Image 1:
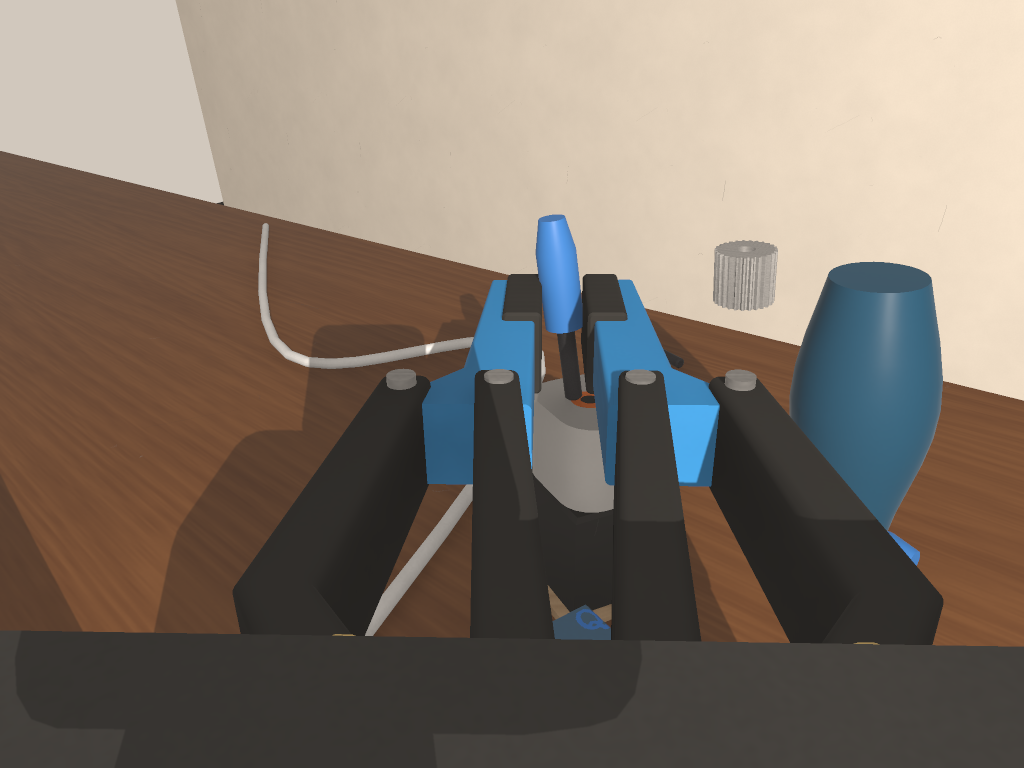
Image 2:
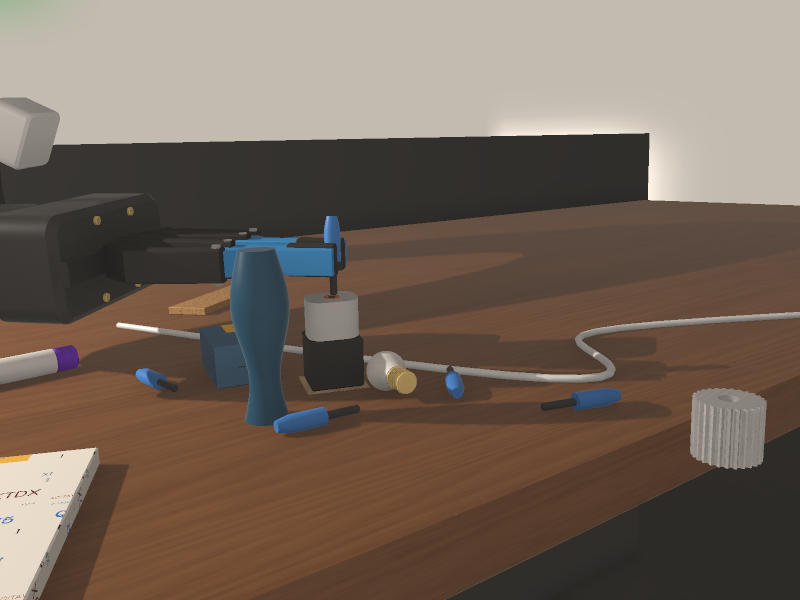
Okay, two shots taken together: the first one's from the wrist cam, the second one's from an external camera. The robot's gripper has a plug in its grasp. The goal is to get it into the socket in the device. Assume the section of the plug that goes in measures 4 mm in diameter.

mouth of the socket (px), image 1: [589, 399]
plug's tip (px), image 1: [573, 397]
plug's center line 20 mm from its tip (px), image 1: [563, 317]
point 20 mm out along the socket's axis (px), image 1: [592, 317]
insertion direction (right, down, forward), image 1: [0.01, 0.91, 0.42]
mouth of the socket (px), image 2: [331, 296]
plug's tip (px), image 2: [333, 294]
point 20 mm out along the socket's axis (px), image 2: [330, 260]
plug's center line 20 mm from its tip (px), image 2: [332, 257]
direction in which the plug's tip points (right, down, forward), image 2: [0.01, 0.99, 0.13]
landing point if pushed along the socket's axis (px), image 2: [333, 295]
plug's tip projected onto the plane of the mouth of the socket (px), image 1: [573, 399]

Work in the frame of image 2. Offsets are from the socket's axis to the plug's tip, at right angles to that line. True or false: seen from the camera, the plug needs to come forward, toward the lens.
True

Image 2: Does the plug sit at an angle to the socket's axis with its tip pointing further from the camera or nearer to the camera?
nearer

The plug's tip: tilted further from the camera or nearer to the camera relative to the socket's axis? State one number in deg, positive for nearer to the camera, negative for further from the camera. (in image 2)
7

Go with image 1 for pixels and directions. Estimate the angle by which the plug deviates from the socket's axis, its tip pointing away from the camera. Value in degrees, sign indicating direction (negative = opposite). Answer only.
2
